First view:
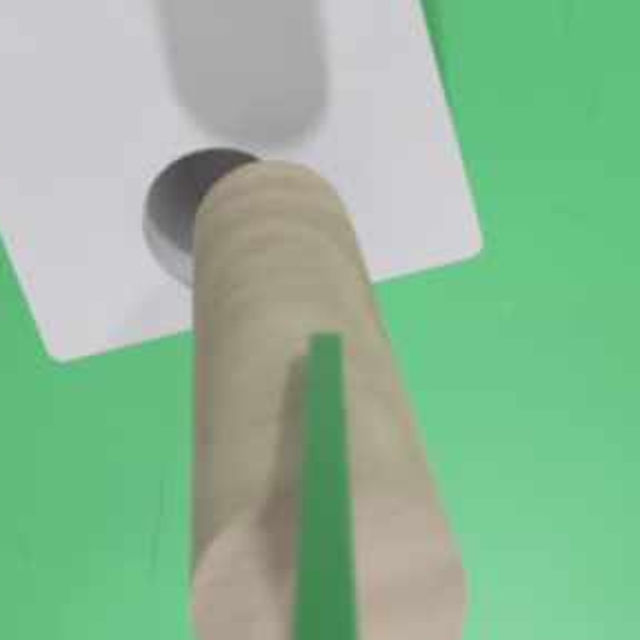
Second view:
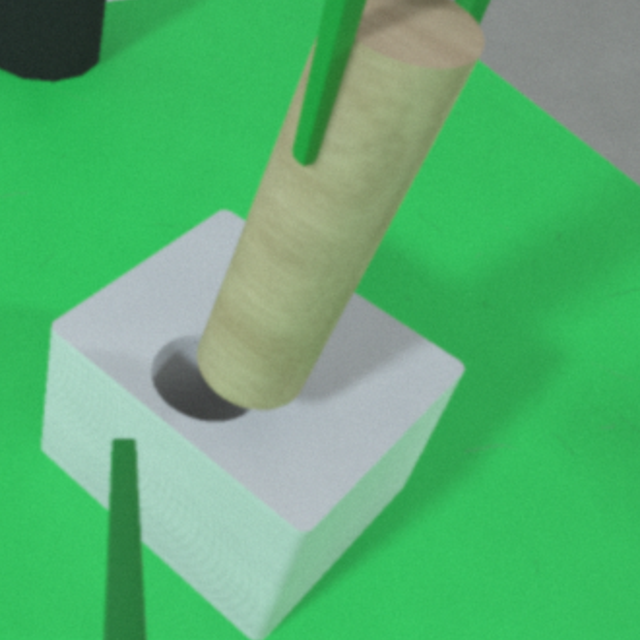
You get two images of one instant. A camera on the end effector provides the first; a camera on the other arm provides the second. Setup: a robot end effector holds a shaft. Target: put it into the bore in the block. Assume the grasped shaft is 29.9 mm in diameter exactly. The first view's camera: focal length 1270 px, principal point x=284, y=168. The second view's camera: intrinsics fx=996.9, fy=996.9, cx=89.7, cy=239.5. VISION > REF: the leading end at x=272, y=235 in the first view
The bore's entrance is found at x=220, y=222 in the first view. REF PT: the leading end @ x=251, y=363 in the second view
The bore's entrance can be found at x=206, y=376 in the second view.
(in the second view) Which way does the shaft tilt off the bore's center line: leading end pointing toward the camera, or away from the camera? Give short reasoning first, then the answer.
Leading end at x=251, y=363
50 mm back along its center line: x=309, y=236
If it were straight, that would be at x=292, y=225
The difference has a component of 5.9 px toward the camera
At about 2.71 px/mm, that's 5.9 / 2.71 = 2.2 mm
Its tail end leans asin(2.2 / 50) = 3° that way, so its leading end points away from the camera
Final answer: away
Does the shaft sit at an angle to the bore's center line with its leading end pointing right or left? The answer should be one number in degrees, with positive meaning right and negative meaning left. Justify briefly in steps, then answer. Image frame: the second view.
Leading end at x=251, y=363
50 mm back along its center line: x=309, y=236
If it were straight, that would be at x=292, y=225
The difference has a component of 18.9 px right
At about 4.34 px/mm, that's 18.9 / 4.34 = 4.4 mm
Its tail end leans asin(4.4 / 50) = 5° that way, so its leading end points left
Final answer: -5
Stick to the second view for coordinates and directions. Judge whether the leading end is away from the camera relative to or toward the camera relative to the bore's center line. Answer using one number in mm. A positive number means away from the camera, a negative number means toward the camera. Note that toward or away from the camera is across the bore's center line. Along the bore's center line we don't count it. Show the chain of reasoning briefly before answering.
The second view: leading end at x=251, y=363, bore at x=206, y=376
The first view: leading end at x=272, y=235, bore at x=220, y=222
Let g be the gap along the axis, d the offset away from the second view's camera, and s the offset to the right in the second view
s ≈ 10.8 mm
In the second view it looks 6.6 mm out along the axis: 0.66 g + 0.75 d - 0.02 s = 6.6
In the first view it looks 0.4 mm out along the axis: 0.38 g - 0.52 d - 0.76 s = 0.4
Solving: g = 15.9 mm, d = -4.9 mm
Final answer: -4.9
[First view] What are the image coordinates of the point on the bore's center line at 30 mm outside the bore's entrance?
x=207, y=285
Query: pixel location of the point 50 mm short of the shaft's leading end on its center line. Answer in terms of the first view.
x=290, y=353
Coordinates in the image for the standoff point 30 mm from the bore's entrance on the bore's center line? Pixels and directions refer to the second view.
x=225, y=303
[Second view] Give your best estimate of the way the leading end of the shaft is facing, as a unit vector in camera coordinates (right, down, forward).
[-0.16, 0.68, 0.71]
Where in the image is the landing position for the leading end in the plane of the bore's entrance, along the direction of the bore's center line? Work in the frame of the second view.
x=240, y=400
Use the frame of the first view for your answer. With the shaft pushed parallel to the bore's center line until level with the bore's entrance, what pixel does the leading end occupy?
x=275, y=204
